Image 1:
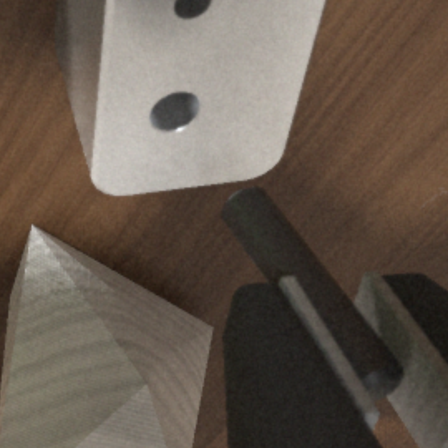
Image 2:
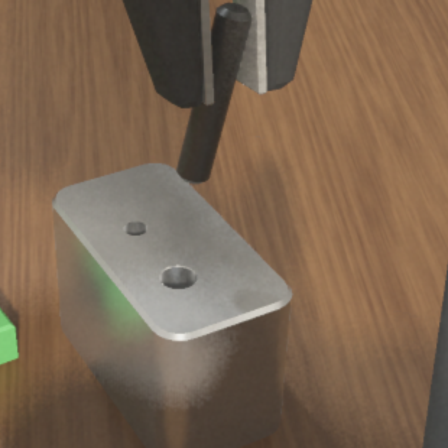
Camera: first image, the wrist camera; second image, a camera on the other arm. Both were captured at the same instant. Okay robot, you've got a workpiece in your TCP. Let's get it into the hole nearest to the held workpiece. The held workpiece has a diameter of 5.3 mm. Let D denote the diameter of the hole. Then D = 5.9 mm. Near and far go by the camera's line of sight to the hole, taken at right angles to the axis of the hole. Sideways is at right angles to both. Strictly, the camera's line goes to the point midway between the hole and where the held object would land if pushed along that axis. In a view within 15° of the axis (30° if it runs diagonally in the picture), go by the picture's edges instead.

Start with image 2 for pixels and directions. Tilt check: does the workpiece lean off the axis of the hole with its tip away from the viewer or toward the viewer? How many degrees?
toward, 5 degrees

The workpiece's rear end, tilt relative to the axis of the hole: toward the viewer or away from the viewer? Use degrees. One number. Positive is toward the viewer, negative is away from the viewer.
-5

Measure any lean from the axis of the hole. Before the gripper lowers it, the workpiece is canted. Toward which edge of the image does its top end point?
Right

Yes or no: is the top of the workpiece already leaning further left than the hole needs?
no

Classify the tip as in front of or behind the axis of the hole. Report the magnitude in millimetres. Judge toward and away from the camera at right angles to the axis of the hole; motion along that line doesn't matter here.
behind, 2 mm

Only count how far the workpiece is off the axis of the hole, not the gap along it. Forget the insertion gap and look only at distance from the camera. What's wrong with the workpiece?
Too far from the camera.

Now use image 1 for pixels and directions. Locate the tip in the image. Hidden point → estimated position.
[240, 200]

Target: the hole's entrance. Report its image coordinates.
[175, 112]

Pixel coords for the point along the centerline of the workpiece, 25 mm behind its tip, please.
[367, 369]

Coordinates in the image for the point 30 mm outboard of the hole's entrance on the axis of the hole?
[243, 292]

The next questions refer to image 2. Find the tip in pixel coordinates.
[191, 178]

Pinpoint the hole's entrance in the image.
[178, 277]

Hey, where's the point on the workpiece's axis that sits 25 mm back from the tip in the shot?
[231, 25]

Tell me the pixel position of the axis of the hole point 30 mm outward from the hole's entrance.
[179, 114]

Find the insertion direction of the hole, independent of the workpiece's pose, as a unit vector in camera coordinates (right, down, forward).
[0.00, 0.75, 0.66]

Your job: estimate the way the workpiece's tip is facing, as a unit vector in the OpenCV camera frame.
[-0.21, 0.78, 0.59]

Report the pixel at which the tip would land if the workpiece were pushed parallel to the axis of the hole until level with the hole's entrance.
[190, 268]

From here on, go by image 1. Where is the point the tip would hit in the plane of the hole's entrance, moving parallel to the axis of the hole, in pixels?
[200, 101]
